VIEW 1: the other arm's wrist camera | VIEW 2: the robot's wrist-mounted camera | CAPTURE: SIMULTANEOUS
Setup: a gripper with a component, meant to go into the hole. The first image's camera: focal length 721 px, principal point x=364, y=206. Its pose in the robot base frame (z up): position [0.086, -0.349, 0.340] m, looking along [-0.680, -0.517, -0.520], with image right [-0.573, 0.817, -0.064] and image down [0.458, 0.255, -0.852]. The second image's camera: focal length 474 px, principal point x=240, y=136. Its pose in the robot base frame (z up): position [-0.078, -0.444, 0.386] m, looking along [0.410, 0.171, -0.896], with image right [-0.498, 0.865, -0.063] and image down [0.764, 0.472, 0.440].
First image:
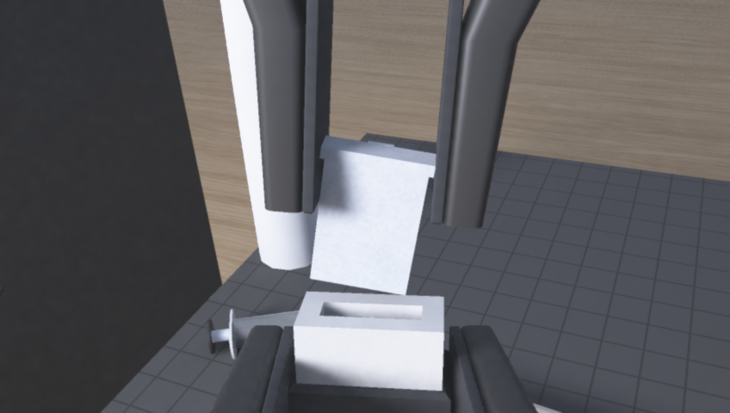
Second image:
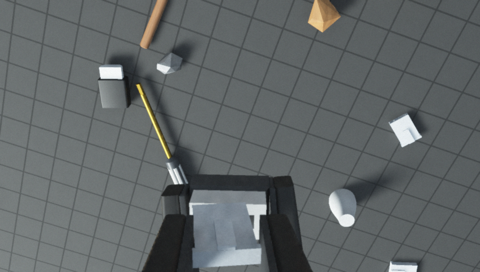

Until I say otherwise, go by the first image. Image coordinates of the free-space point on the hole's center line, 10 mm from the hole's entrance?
x=370, y=258
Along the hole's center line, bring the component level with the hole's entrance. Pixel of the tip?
x=359, y=295
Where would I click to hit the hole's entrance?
x=371, y=310
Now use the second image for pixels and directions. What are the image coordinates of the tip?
x=218, y=209
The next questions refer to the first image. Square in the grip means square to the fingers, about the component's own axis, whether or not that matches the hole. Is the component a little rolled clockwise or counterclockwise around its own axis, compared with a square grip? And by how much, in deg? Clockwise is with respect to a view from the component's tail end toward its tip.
0°
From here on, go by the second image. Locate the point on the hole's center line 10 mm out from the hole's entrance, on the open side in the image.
x=226, y=235
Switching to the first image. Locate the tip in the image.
x=358, y=281
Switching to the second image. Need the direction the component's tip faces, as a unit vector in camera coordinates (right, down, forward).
[-0.13, -0.37, 0.92]
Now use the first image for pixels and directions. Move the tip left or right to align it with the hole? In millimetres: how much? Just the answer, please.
right, 2.1 mm
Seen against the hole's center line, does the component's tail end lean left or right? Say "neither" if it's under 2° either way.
right
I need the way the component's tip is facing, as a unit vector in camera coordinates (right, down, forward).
[-0.14, 0.87, 0.47]
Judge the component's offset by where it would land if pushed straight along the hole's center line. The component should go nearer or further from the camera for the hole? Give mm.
Nearer, 5.7 mm.
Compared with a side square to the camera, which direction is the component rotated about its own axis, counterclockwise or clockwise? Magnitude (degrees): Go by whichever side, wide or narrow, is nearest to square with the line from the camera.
clockwise, 2°
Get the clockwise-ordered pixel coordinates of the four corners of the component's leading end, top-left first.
x=314, y=266, x=406, y=282, x=405, y=296, x=310, y=279
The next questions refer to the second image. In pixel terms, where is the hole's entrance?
x=227, y=221
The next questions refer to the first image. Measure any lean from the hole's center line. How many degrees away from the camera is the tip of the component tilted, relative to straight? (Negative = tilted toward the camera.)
7°
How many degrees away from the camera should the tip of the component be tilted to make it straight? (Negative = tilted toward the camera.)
-7°
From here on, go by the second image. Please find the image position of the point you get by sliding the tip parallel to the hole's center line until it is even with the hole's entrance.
x=219, y=205
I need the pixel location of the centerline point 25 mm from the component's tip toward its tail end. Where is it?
x=226, y=256
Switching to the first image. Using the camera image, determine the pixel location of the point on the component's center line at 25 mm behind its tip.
x=379, y=154
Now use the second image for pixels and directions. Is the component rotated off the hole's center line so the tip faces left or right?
left
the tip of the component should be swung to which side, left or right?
right
